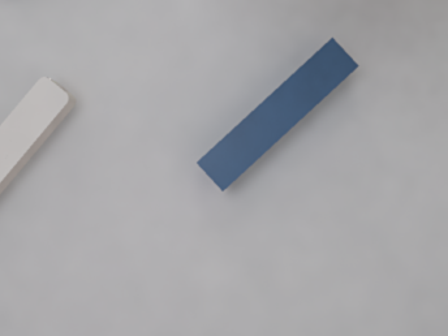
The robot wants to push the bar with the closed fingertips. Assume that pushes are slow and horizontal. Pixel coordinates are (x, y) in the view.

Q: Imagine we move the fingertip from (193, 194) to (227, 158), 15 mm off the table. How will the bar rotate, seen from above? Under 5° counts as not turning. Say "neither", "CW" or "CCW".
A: neither
